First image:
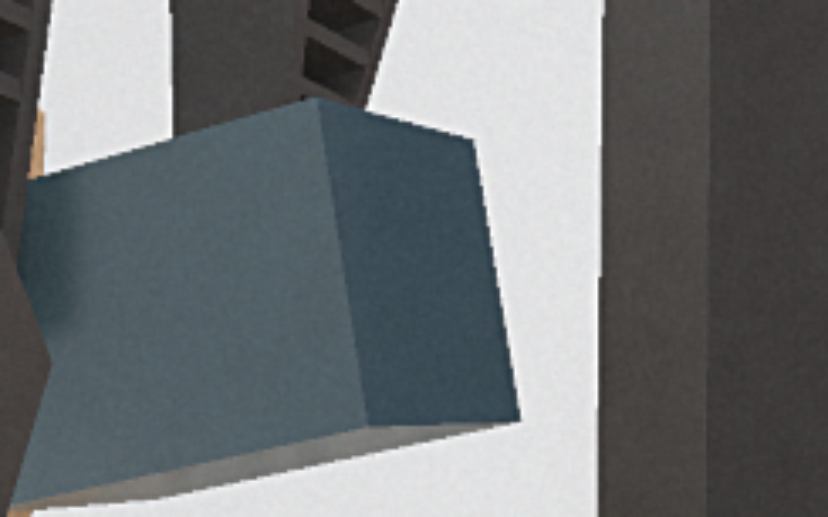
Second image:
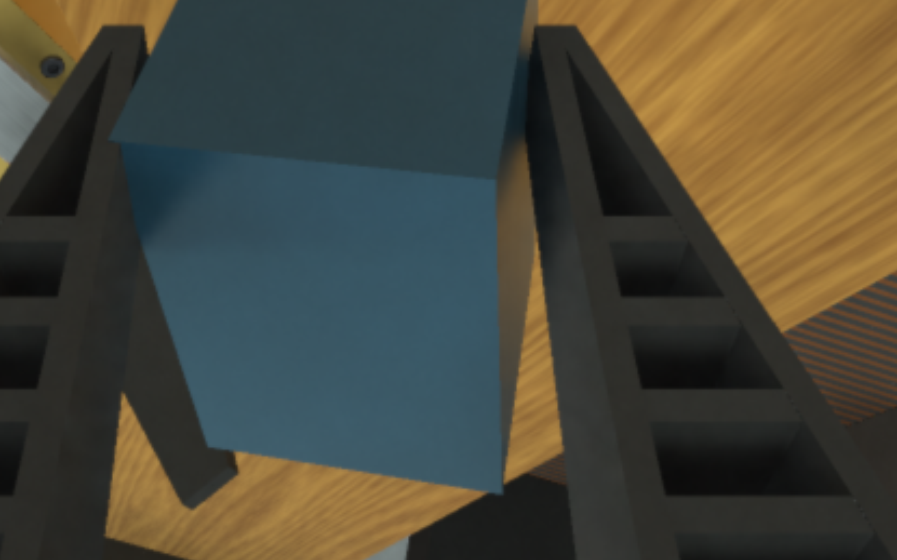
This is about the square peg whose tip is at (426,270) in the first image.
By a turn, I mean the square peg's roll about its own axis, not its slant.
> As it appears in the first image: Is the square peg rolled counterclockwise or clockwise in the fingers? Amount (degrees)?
Counterclockwise, 12.9°

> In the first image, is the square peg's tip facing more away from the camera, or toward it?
Toward
